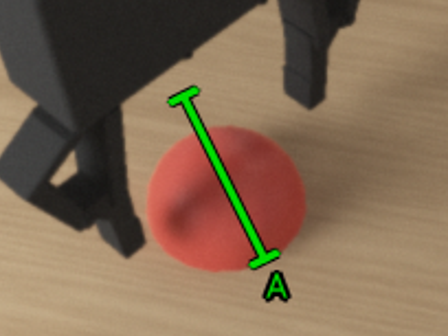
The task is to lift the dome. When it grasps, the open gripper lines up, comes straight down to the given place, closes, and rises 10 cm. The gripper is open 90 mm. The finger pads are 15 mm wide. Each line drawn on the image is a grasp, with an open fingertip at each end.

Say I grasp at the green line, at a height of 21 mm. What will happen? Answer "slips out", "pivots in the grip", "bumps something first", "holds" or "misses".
slips out
